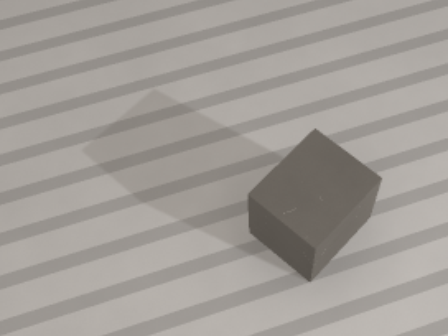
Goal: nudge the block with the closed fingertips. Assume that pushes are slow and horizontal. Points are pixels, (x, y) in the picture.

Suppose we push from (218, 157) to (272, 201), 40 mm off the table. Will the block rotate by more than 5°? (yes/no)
yes

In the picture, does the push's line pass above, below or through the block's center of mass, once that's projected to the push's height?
Below it

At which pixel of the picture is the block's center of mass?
(312, 206)

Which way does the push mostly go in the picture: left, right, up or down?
right
